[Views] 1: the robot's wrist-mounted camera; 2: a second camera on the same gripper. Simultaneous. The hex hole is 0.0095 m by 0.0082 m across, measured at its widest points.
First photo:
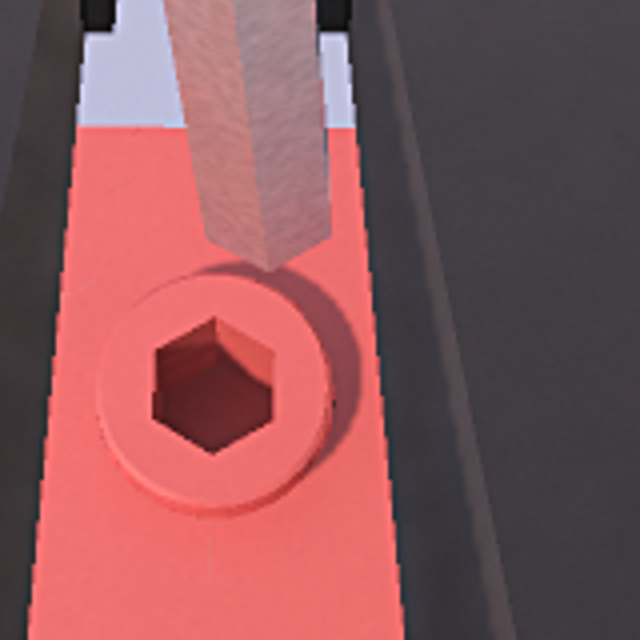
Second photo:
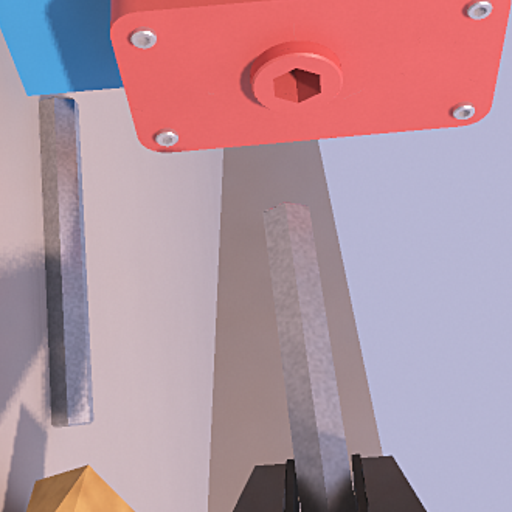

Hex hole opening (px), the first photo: [213, 385]
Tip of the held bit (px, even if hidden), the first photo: [268, 208]
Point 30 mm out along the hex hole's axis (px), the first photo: [197, 231]
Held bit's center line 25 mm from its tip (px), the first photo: [243, 8]
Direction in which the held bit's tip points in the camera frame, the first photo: [0.07, 0.57, 0.82]
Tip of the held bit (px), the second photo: [286, 213]
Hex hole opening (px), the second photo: [297, 86]
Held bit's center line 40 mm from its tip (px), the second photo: [320, 454]
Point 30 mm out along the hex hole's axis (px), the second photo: [313, 229]
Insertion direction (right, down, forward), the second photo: [-0.09, -0.81, 0.59]
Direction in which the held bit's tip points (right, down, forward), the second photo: [-0.13, -0.84, 0.53]
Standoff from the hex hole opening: 24 mm
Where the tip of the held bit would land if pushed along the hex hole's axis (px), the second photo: [275, 101]
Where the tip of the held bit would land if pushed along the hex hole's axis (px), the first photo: [273, 332]

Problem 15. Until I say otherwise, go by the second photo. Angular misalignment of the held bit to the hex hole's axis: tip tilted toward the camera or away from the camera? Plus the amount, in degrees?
Toward, 4°

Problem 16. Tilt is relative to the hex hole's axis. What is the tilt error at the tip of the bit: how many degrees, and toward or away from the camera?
4° toward the camera

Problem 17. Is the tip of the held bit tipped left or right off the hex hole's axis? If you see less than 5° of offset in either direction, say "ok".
ok

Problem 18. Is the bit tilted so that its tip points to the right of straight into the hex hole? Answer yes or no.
no

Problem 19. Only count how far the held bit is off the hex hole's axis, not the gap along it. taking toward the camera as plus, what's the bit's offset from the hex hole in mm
-4 mm

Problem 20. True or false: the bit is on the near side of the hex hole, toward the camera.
False

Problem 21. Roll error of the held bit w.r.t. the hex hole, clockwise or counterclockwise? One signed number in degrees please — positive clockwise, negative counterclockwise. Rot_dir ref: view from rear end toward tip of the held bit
-1
